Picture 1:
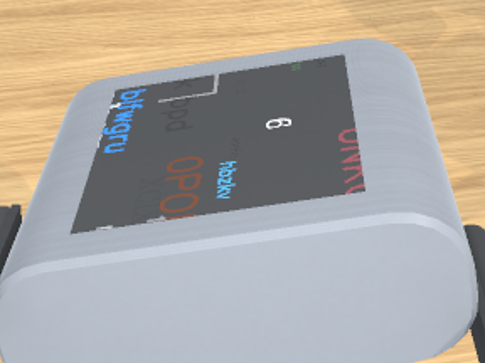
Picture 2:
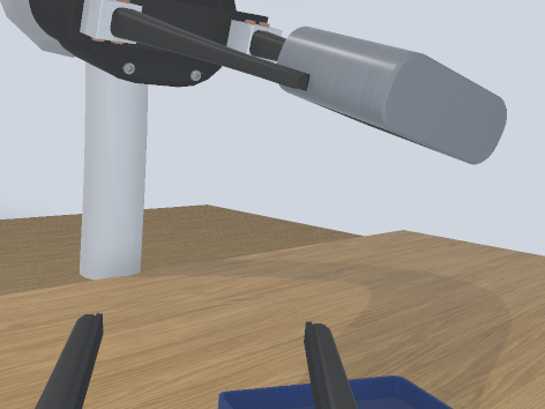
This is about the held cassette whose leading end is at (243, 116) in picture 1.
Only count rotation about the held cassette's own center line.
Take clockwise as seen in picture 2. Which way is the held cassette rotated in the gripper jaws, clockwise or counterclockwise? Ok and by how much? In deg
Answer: Clockwise, 12.5 degrees

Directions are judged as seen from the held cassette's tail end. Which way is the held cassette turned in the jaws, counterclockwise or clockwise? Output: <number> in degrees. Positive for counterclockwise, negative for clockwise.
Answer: 12.5
